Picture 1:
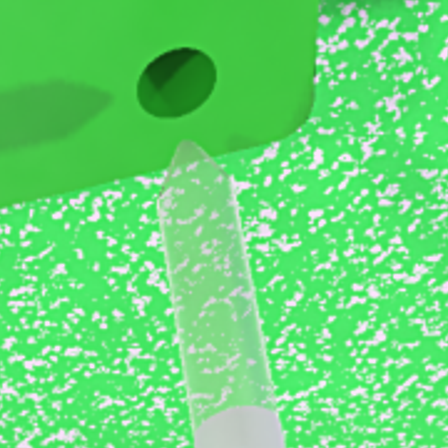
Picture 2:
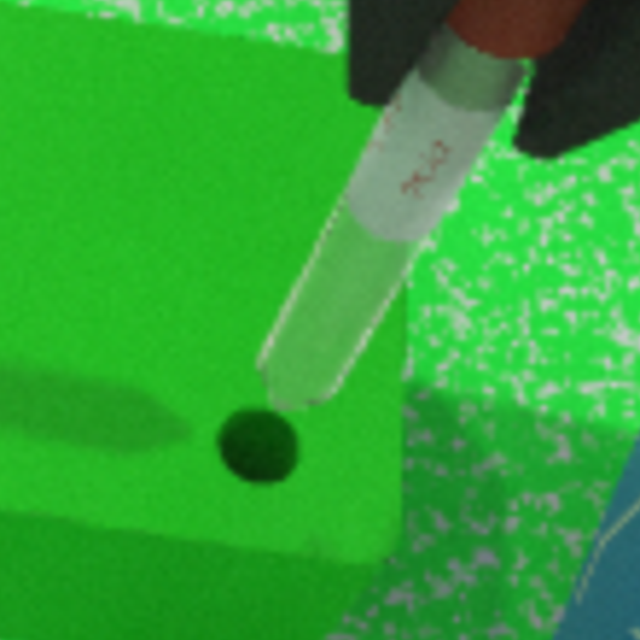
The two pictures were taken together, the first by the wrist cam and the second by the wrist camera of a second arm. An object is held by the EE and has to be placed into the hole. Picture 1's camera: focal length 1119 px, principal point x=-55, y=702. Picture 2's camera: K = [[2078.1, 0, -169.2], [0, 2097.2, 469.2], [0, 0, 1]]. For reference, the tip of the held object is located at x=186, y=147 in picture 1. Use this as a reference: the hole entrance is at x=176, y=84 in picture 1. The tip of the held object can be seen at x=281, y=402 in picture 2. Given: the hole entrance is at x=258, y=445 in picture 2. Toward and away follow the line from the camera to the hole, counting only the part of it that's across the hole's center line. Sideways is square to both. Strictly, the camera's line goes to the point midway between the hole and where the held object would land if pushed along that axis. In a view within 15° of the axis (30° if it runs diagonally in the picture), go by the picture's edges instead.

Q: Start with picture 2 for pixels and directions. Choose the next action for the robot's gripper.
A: It's lined up and straight, so push it straight in.
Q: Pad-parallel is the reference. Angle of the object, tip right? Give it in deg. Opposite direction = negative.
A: 0
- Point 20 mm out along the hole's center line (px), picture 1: x=197, y=198
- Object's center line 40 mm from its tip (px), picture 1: x=232, y=407
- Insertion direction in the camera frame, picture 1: [-0.05, -0.92, 0.39]
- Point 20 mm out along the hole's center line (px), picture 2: x=303, y=368
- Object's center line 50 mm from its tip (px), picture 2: x=416, y=161
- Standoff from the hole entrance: 1.14 cm
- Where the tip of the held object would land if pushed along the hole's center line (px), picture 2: x=256, y=444
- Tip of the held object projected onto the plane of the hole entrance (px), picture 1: x=174, y=84
